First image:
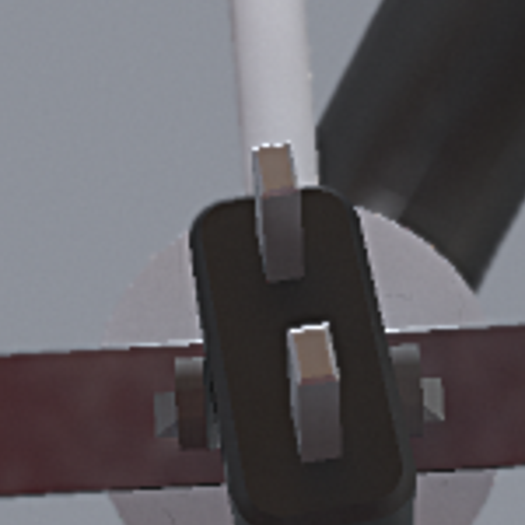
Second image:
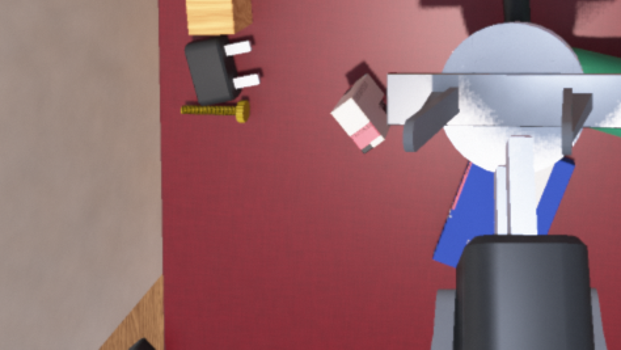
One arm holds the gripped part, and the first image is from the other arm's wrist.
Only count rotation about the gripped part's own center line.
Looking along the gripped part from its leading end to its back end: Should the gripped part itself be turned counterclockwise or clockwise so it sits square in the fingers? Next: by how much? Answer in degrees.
Clockwise, 6.7°
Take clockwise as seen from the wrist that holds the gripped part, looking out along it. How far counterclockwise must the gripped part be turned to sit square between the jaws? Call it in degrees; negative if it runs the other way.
+6.7
